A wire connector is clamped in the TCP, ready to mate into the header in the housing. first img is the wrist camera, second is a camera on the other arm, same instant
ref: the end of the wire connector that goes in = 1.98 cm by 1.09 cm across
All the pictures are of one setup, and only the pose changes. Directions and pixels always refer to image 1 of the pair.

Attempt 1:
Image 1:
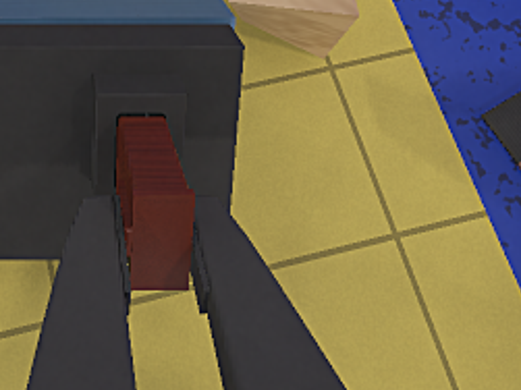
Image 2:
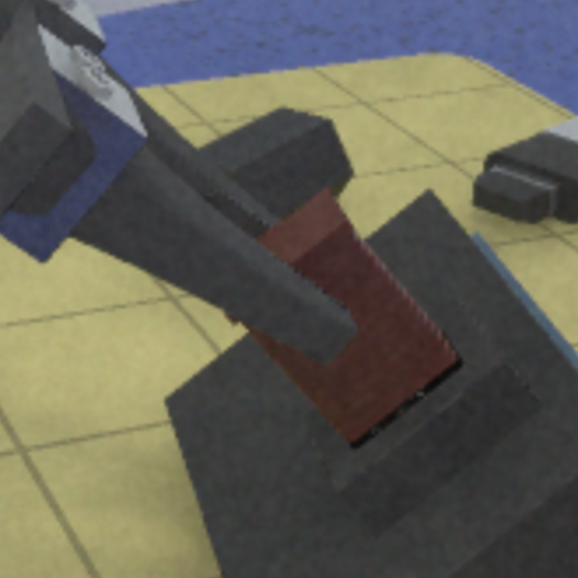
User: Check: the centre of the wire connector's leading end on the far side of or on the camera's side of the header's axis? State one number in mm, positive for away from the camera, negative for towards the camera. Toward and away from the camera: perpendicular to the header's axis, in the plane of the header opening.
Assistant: 0.0
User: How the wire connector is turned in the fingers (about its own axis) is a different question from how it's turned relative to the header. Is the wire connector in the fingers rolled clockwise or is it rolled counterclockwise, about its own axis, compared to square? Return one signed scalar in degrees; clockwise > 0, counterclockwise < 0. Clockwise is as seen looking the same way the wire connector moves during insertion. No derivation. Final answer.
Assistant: 0
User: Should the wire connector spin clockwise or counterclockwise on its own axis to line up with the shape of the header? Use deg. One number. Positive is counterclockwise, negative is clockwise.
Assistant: 0
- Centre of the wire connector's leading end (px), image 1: [140, 154]
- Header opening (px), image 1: [139, 151]

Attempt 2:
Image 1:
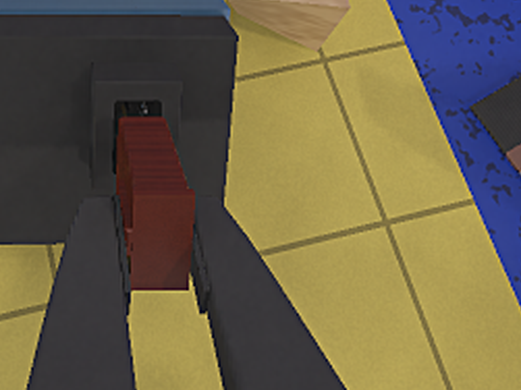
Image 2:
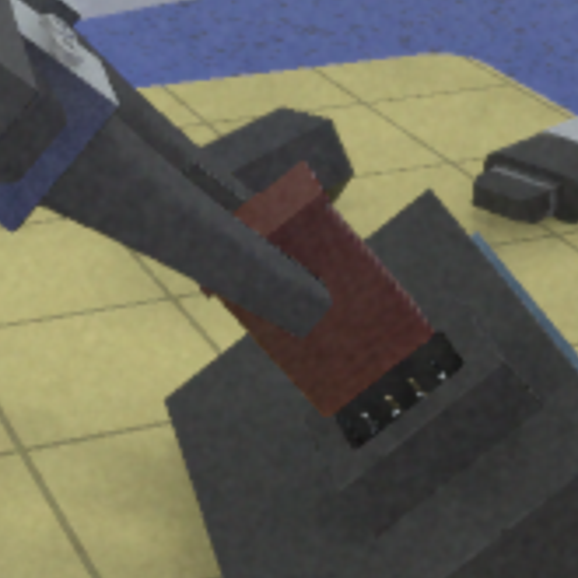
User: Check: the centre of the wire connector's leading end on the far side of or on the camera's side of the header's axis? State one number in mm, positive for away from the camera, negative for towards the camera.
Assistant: 0.1
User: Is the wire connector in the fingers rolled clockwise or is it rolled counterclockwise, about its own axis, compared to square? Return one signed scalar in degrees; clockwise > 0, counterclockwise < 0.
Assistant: 0
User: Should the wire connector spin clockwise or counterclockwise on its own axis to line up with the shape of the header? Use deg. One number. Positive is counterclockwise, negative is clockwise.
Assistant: 0
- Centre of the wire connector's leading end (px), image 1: [140, 154]
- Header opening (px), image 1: [136, 138]
